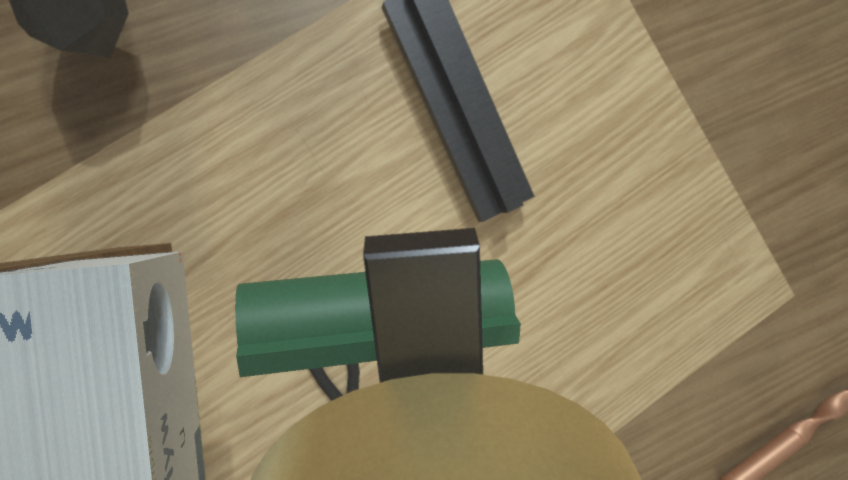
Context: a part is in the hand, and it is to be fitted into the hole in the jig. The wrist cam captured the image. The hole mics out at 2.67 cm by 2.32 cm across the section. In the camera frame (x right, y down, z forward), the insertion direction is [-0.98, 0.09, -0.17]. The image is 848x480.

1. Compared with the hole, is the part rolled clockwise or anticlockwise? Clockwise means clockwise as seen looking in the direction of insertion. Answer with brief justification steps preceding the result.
Across its tip, its midline runs from (236, 290) to (248, 365)
Matched to the hole, that would run from (238, 284) to (247, 374)
So it's rolled about 24° anticlockwise
So: Anticlockwise

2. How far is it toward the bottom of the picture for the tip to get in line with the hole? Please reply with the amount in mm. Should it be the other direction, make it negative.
-2.6

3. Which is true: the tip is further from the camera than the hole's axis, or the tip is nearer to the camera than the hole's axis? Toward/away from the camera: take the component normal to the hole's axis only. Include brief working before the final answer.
Tip at (242, 329), hole at (161, 327)
Gap along the axis ≈ 22.4 mm
Pushed straight in, it lands at (140, 340)
Its miss has a component of 22.3 px nearer to the camera
Scale that way ≈ 1.19 px/mm
Offset = 22.3 / 1.19 = 18.7 mm
So: Nearer

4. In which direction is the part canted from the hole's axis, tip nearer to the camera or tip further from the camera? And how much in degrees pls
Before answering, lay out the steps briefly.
If it were straight, the part would be seen about 83° from end-on
It's seen about 83° from end-on
Its back end leans 83 - 83 = 0°
So: 0°

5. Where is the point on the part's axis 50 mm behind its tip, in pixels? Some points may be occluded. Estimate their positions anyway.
(451, 306)

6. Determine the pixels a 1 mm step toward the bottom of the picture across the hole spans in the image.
3.9

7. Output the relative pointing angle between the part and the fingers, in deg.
99°

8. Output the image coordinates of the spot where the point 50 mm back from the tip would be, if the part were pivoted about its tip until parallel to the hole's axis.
(451, 306)

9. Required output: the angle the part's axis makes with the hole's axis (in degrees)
0°
